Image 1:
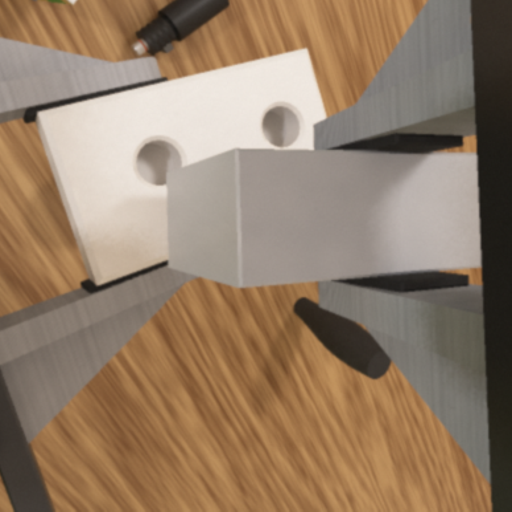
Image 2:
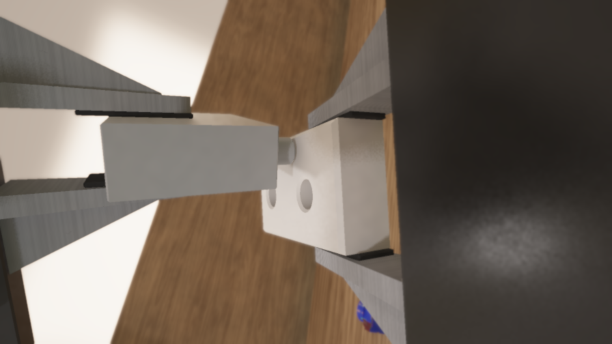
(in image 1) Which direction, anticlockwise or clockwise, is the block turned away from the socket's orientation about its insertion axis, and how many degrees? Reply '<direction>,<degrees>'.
clockwise,17
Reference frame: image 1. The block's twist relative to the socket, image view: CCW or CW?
CW
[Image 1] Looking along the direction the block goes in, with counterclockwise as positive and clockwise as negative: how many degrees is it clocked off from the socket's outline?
-17°
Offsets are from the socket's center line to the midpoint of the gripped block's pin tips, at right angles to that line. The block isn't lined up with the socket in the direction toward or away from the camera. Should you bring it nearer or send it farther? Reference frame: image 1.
Nearer
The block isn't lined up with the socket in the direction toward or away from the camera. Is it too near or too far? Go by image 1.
Too far
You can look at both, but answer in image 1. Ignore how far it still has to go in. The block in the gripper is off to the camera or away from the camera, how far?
Away from the camera, 9.1 mm.
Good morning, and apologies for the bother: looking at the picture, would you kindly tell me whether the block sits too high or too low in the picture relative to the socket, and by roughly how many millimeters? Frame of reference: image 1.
Too low, by 17.0 mm
